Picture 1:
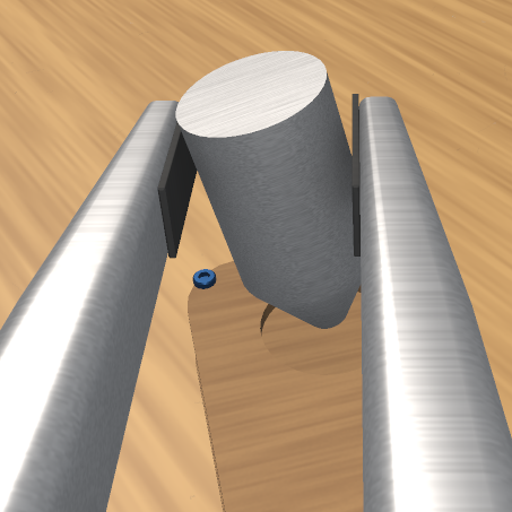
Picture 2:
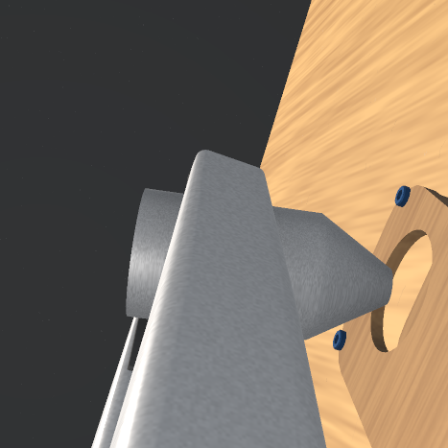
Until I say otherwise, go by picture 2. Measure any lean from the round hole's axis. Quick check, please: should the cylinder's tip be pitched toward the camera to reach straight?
No

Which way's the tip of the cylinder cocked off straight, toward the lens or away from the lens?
Toward

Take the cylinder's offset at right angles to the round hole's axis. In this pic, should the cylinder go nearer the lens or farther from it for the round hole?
Farther

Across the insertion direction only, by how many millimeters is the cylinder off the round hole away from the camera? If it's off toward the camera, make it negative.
-1 mm

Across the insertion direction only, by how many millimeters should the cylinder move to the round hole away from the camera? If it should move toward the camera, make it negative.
+1 mm

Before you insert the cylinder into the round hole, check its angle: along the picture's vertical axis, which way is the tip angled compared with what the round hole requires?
Up

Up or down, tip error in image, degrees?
Up 10°

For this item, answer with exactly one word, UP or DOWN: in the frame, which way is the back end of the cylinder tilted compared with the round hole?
DOWN
